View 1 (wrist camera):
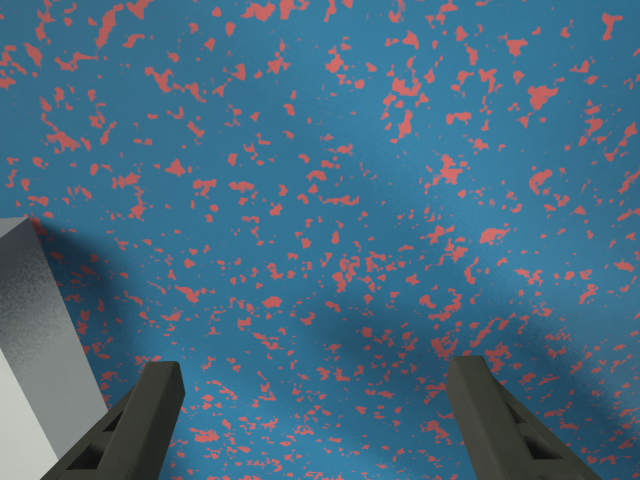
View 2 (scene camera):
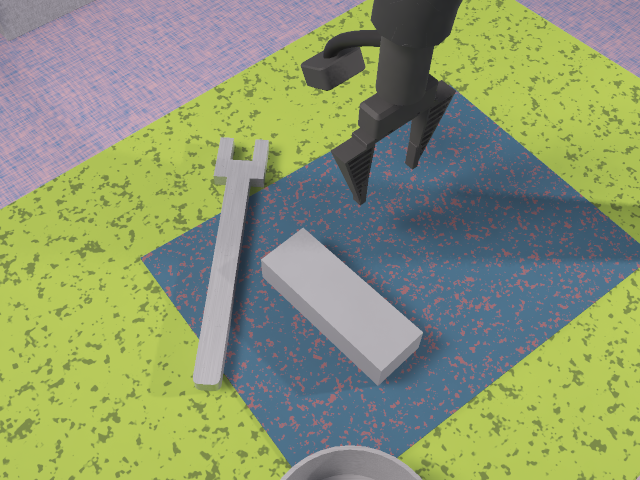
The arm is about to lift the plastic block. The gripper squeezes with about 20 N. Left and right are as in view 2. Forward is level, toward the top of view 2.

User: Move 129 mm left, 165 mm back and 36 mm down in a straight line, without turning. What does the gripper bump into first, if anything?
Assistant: The plastic block
